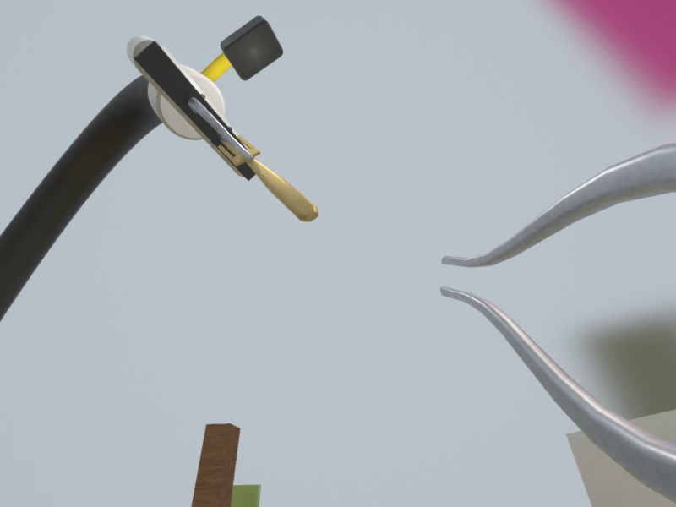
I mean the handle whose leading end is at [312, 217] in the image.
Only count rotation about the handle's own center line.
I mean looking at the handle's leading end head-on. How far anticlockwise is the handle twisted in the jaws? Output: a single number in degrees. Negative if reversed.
-15
